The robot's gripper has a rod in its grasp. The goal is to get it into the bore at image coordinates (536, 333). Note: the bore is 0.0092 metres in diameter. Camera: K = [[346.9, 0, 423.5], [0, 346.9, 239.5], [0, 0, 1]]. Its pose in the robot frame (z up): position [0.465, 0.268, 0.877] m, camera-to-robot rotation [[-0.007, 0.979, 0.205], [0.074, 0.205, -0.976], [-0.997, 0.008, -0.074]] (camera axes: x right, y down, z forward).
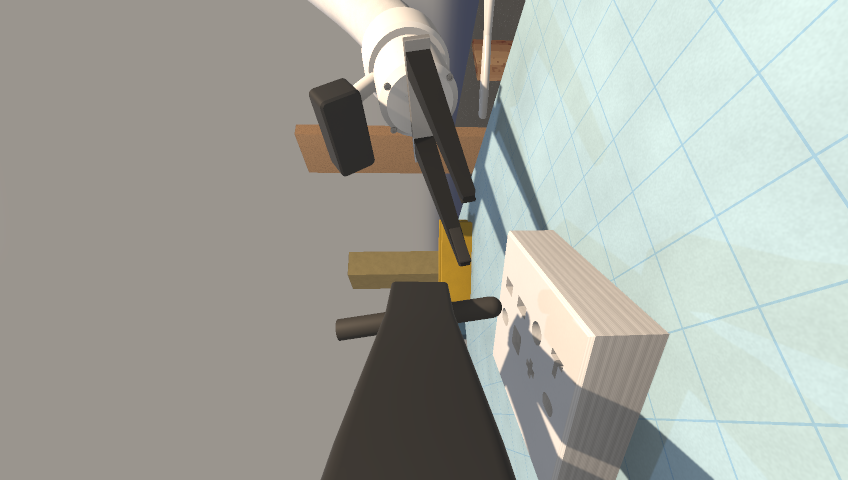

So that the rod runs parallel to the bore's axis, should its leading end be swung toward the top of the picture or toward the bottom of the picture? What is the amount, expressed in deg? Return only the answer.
7° down
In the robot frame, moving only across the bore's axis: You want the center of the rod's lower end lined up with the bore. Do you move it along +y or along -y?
+y
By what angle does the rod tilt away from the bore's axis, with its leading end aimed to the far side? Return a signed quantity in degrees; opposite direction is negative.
-7
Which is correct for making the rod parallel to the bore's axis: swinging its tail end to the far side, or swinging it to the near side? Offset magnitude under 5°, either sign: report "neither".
near side
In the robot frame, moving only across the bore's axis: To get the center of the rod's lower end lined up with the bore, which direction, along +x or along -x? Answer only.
+x
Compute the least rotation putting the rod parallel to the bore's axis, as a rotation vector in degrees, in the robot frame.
[-4, -9, 0]
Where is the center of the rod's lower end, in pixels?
[501, 305]
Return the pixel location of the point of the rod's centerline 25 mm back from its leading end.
[438, 315]
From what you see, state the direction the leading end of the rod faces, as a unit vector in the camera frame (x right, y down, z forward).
[0.99, -0.15, -0.02]
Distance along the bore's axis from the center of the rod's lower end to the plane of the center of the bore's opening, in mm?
13 mm
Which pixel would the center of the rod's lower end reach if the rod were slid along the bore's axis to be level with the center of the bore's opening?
[532, 304]
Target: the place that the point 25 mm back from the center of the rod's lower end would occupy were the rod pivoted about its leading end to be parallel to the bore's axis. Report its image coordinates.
[438, 306]
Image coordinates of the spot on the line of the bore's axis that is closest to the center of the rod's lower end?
[504, 334]
